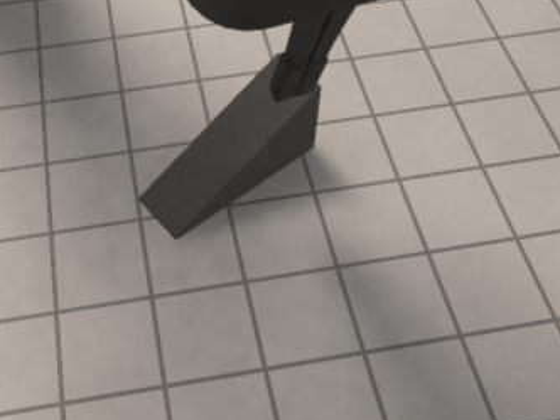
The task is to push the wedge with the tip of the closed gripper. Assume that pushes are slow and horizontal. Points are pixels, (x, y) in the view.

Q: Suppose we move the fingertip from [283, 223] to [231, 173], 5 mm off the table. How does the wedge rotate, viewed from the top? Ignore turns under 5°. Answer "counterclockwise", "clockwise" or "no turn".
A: clockwise
